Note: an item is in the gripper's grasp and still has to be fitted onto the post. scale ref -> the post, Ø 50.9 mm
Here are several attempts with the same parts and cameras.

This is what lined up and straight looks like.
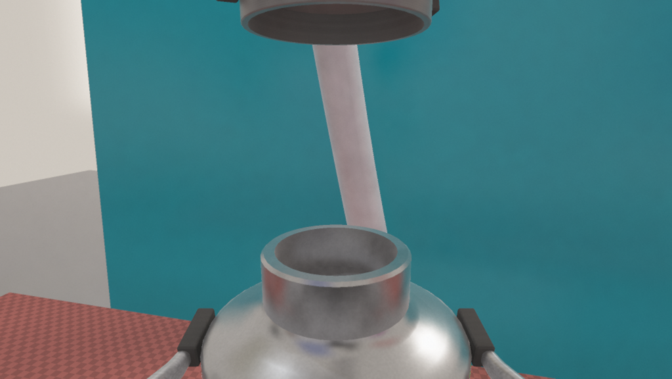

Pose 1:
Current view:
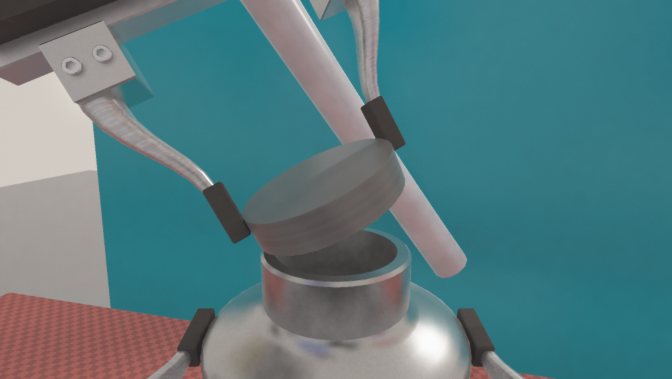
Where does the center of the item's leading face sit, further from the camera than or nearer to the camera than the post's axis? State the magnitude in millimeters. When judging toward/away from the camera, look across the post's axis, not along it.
5.9 mm further
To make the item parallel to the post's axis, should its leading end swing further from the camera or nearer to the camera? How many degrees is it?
9° nearer
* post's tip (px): x=336, y=247
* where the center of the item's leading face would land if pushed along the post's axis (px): x=330, y=241

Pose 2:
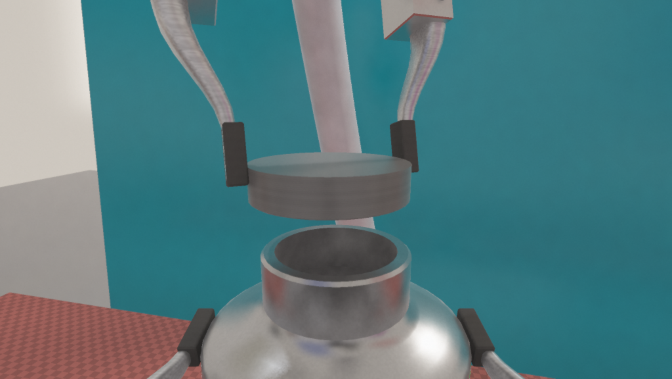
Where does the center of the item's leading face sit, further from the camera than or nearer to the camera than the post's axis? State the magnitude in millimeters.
5.9 mm further
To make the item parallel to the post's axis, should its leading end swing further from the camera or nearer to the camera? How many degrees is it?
0°
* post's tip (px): x=336, y=247
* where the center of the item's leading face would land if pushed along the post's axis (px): x=329, y=241

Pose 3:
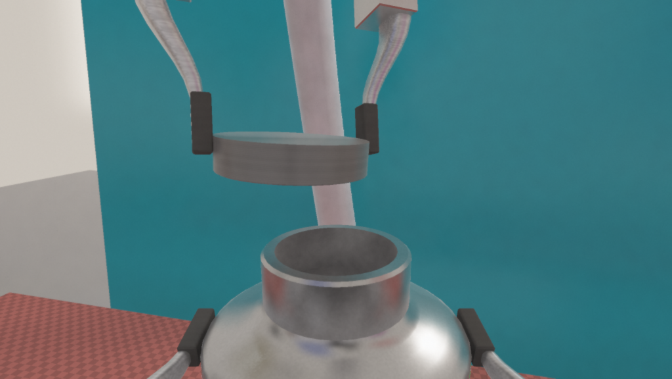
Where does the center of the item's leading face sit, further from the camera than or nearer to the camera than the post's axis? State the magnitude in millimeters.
15.7 mm further
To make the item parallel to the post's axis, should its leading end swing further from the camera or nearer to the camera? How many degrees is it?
0°
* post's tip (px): x=336, y=247
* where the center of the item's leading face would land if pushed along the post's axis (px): x=294, y=232

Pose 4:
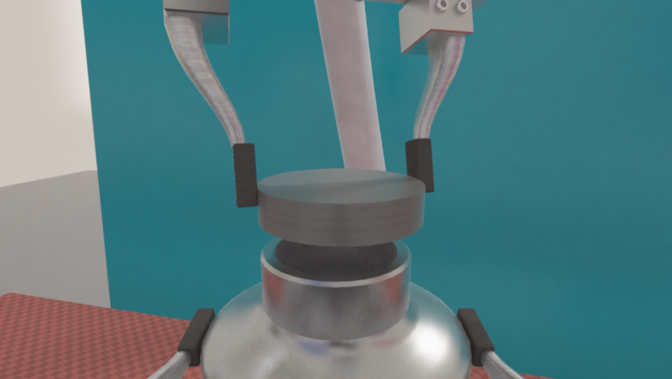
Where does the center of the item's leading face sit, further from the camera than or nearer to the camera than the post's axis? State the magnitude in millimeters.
2.2 mm further
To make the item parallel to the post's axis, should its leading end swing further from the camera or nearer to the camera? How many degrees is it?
0°
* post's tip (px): x=336, y=247
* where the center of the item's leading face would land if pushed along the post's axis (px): x=340, y=245

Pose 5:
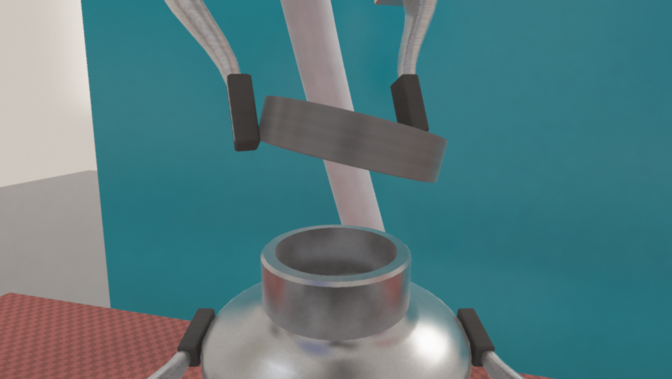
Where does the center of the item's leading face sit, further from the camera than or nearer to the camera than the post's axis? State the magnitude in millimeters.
6.0 mm nearer
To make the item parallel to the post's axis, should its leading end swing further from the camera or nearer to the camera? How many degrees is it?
5° further
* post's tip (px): x=336, y=247
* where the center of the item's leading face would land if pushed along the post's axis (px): x=345, y=254

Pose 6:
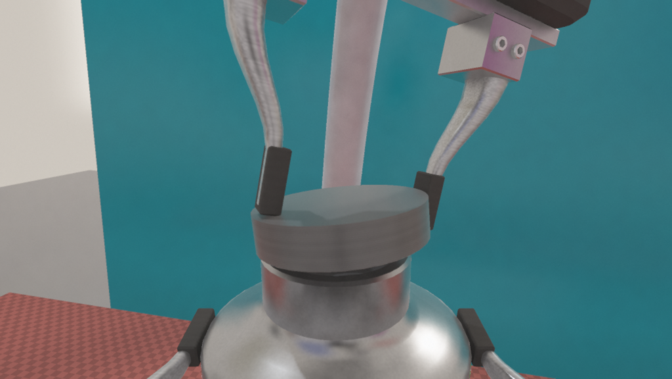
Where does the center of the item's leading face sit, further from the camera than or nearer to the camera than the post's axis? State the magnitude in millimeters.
5.7 mm nearer
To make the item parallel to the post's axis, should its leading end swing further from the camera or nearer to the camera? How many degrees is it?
3° further
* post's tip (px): x=336, y=247
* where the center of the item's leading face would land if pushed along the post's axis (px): x=342, y=254

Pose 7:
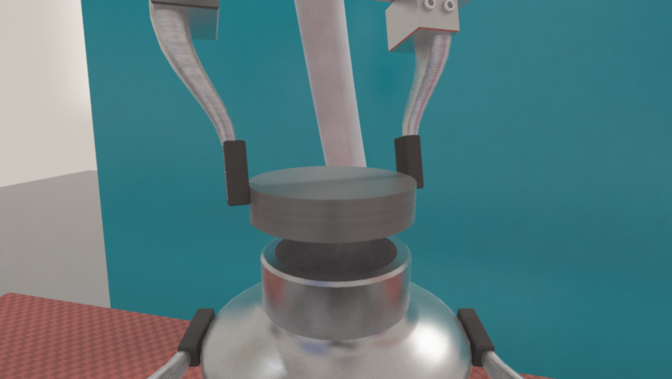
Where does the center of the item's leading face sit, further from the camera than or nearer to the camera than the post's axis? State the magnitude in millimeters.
2.2 mm further
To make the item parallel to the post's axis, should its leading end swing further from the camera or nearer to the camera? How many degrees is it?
0°
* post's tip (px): x=336, y=247
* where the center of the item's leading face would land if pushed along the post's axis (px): x=332, y=245
